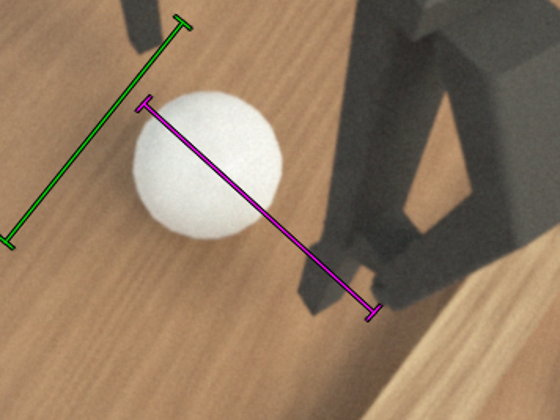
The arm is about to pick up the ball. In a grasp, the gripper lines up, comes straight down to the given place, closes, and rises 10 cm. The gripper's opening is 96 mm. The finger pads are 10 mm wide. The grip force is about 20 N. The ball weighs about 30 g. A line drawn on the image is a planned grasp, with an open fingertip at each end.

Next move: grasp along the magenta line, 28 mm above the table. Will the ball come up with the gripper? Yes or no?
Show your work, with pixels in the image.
Open fingertips: [143, 103] and [373, 312]
Way in: clear.
The fingers overlap it by 18 mm from their tips.
Width at the pads: 44 mm
Once gripped, the pads press on it about 10° from head-on.
Weight: about 30 g
Center of mass: [207, 165], 1 mm horizontally from the middle of where it's gripped
The pads can hold that.
Answer: Yes
